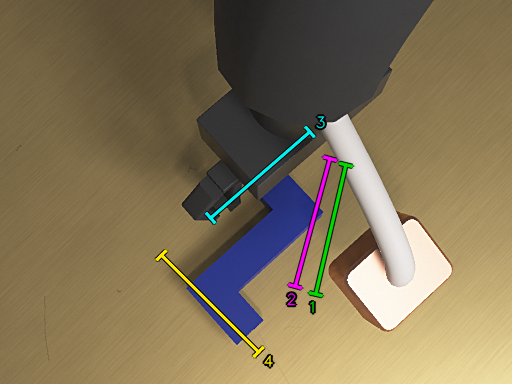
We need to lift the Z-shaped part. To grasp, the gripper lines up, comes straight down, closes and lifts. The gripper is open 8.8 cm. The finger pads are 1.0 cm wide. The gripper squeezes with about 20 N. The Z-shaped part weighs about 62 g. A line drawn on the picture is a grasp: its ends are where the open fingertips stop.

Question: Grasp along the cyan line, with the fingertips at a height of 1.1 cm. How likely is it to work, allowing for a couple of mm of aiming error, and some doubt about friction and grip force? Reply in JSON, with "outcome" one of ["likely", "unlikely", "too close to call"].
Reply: {"outcome": "likely"}
